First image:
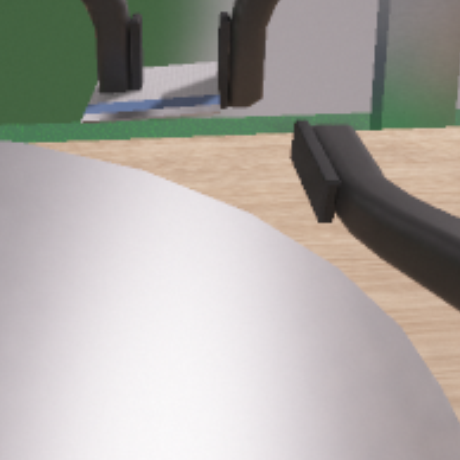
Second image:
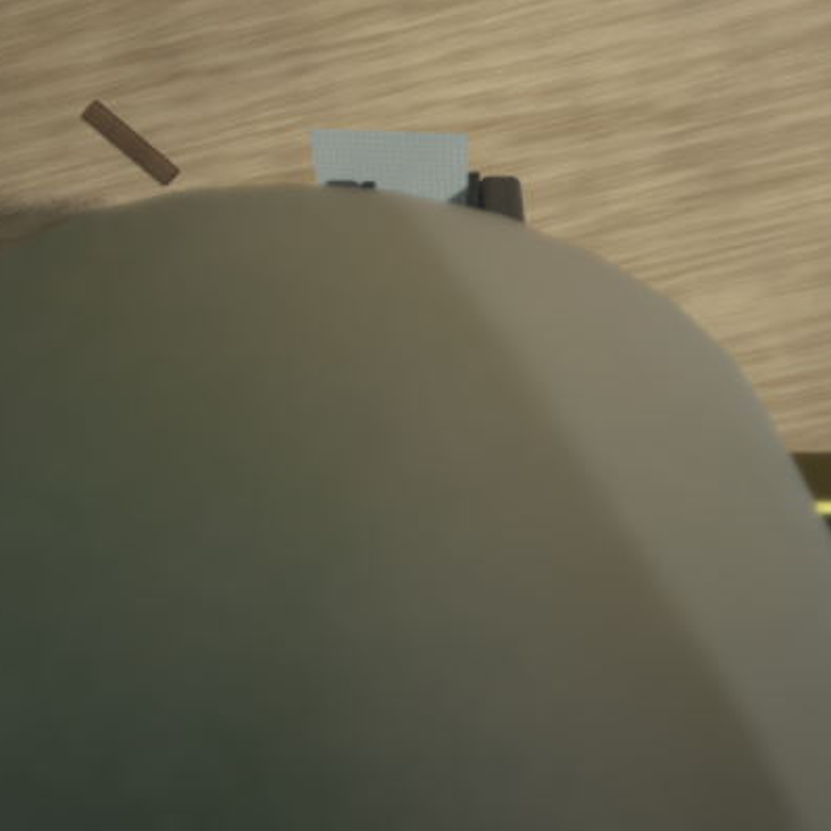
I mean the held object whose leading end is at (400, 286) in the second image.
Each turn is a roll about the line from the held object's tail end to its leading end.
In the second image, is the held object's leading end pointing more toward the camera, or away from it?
Away
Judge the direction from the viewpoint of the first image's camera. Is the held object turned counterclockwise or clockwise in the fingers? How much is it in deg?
Counterclockwise, 5°
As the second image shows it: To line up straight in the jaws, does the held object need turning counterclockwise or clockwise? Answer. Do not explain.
Counterclockwise
